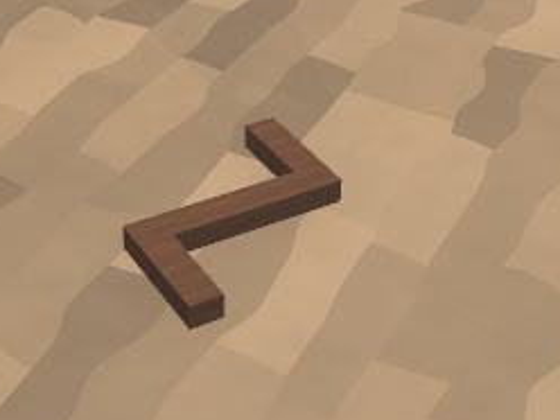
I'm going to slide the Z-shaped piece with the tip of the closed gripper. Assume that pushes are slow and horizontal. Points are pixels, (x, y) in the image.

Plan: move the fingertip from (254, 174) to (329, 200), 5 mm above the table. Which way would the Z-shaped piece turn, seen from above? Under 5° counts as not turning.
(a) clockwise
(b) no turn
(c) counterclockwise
a
